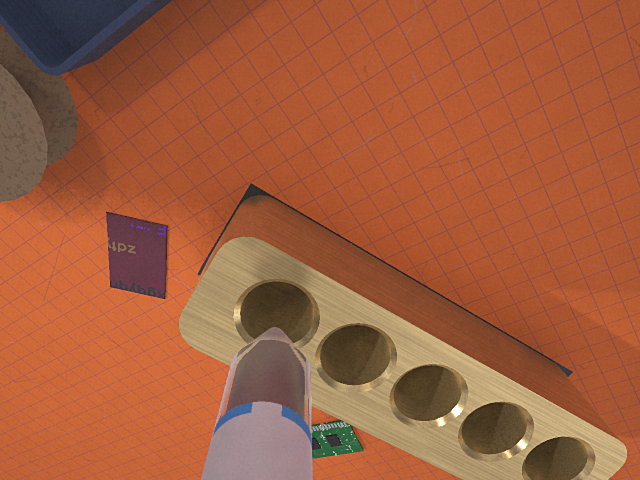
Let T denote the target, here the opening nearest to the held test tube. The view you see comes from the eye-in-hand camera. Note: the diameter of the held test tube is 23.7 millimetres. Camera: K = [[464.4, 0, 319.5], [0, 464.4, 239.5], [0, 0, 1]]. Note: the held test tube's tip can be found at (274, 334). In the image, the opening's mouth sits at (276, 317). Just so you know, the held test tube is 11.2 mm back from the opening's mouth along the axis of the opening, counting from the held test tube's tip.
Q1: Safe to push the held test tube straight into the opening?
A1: Yes. It's lined up and straight, so push it straight in.
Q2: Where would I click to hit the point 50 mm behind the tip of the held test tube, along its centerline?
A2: (261, 451)
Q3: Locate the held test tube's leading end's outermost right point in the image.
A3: (283, 335)
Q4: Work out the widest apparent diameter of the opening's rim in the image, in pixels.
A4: 75 px
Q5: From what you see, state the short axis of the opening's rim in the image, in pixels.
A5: 65 px
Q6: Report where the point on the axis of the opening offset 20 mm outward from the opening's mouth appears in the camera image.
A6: (273, 349)
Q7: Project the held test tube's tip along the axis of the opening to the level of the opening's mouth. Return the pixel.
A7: (276, 317)
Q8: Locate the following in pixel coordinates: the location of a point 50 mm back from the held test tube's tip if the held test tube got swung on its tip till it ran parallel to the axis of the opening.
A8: (261, 451)
